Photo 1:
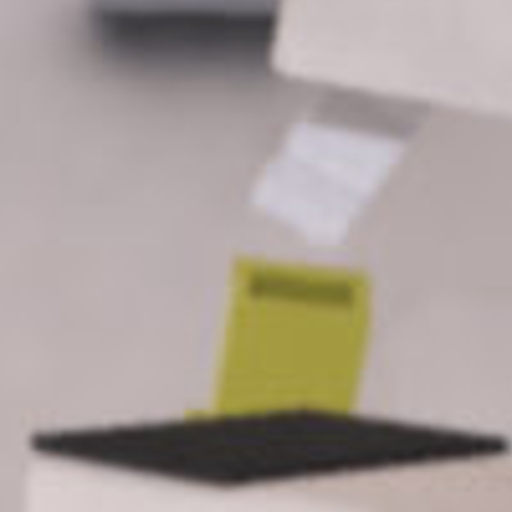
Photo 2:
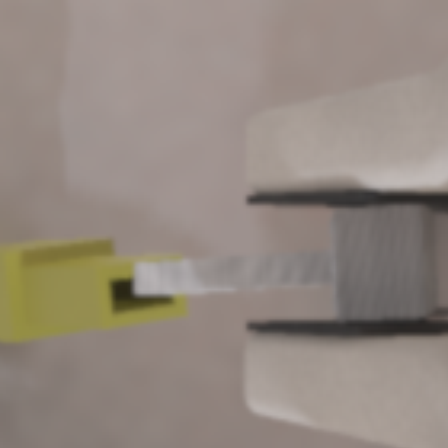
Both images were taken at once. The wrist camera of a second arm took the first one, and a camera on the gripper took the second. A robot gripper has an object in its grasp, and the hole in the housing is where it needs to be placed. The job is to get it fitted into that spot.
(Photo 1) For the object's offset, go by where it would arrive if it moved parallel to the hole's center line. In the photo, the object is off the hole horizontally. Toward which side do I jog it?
The right side
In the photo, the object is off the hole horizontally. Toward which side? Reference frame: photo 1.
The left side
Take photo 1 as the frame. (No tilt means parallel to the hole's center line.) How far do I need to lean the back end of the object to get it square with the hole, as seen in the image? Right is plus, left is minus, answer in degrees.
-21.9°
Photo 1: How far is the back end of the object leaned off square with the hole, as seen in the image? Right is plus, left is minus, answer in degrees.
21.9°
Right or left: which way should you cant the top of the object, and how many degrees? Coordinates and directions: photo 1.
Left, 21.9 degrees
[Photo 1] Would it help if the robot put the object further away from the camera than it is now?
No
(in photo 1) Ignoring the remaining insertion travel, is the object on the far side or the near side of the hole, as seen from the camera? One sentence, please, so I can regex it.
It is on the far side.
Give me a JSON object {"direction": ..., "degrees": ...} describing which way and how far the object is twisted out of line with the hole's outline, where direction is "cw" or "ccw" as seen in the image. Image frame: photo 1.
{"direction": "cw", "degrees": 7.0}
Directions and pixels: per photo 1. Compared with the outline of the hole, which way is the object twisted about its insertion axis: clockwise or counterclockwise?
It's twisted clockwise.
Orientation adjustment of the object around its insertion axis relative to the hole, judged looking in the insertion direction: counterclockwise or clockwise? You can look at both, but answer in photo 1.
counterclockwise
